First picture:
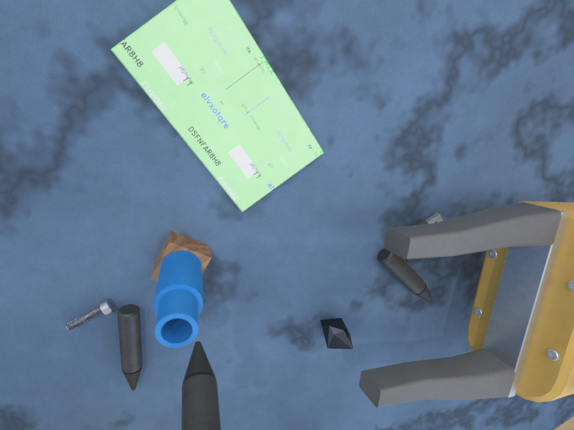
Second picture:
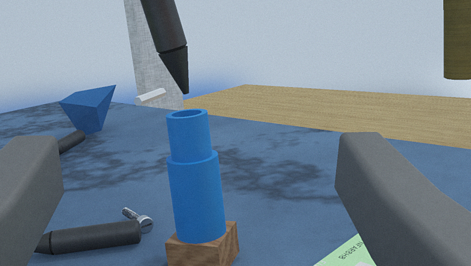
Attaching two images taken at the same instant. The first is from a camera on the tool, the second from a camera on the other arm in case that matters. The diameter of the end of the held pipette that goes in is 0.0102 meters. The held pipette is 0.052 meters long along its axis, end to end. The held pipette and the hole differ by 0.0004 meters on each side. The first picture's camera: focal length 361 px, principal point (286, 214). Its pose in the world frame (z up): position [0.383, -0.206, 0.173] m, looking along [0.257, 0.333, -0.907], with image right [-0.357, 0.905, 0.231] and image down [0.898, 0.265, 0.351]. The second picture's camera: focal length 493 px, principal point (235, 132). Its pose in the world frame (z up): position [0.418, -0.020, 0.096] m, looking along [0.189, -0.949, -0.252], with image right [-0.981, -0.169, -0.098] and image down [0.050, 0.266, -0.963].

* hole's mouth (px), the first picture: (176, 331)
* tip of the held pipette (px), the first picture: (197, 343)
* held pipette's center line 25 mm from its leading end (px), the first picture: (200, 412)
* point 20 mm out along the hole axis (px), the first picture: (173, 372)
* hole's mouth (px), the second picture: (186, 113)
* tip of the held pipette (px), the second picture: (186, 93)
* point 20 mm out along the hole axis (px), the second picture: (179, 57)
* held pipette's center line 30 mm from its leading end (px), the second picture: (159, 6)
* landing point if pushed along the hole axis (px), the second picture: (189, 117)
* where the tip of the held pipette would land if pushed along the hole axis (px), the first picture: (197, 327)

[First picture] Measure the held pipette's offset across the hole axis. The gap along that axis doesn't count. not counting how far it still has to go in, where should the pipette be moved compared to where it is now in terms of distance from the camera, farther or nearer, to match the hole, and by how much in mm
farther, 1 mm

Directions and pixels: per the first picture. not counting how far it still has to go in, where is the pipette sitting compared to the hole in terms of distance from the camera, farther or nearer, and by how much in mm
nearer, 1 mm

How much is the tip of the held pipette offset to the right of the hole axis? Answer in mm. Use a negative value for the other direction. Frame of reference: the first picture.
7

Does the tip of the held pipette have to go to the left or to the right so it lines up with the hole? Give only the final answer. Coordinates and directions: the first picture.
left

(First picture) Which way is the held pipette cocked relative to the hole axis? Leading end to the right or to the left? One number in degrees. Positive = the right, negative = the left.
-2

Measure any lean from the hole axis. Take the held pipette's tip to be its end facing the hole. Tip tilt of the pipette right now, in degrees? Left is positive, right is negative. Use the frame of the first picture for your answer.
+2°

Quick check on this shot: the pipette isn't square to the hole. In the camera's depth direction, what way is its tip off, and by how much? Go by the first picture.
Toward the camera, 10°

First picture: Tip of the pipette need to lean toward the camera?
No

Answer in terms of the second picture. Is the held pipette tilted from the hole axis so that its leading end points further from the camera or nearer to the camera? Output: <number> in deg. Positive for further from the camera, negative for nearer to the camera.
1

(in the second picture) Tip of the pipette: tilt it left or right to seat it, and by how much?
Left by 10°

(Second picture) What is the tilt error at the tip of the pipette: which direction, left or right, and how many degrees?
Right, 10°
